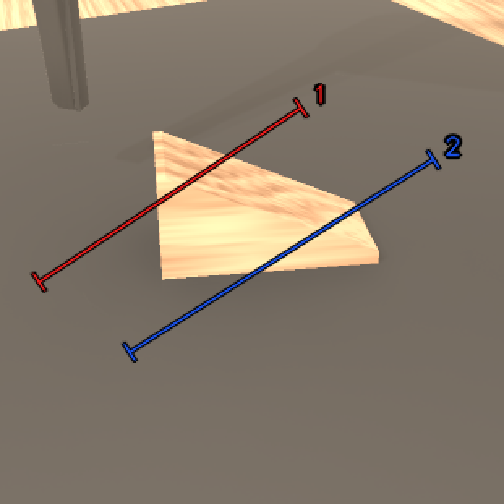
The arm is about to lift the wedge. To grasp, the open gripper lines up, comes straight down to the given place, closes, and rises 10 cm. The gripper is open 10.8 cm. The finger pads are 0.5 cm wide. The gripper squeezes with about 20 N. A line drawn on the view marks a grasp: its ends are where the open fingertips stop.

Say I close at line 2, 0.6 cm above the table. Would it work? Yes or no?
No
